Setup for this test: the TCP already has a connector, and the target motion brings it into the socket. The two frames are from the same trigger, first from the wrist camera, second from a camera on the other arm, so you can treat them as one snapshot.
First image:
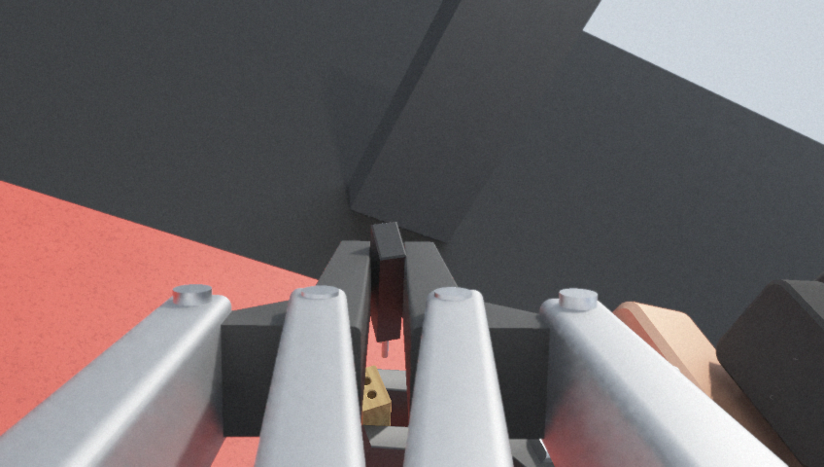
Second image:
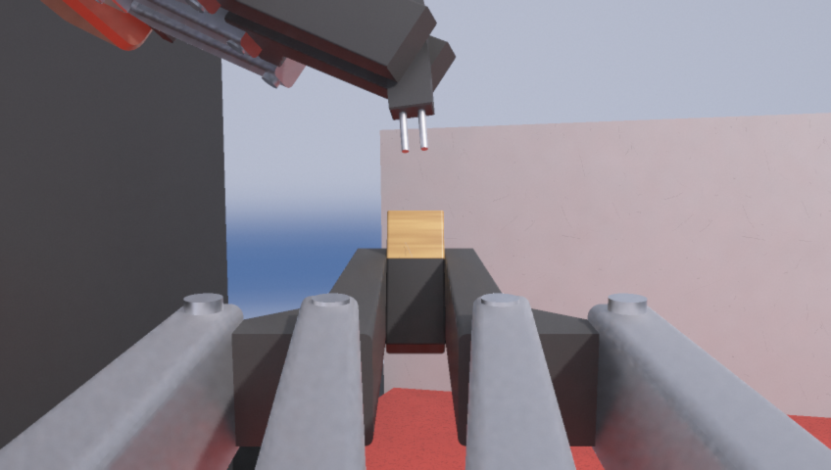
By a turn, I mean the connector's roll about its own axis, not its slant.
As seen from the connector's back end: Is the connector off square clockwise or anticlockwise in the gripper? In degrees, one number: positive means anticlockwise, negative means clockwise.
12.5
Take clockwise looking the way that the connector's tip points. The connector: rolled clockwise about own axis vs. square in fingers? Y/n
No
